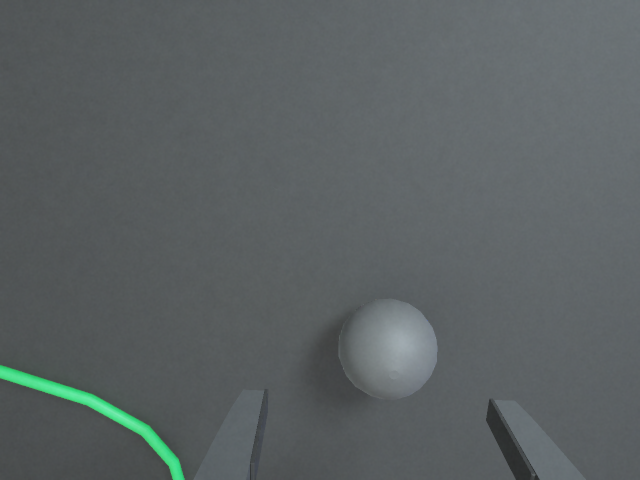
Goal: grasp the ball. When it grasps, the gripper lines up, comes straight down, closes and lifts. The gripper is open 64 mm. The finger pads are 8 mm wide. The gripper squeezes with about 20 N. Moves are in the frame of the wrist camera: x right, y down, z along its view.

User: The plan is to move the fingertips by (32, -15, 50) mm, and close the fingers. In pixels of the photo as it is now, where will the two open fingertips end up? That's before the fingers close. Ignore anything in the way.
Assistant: (362, 319) and (523, 325)

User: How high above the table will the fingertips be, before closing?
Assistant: 22 mm

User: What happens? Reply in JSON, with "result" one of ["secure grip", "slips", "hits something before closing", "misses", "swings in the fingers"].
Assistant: {"result": "hits something before closing"}

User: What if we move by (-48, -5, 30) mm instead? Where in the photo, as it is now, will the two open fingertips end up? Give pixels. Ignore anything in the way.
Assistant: (141, 356) and (322, 364)

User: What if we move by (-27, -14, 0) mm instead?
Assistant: (176, 352) and (395, 361)
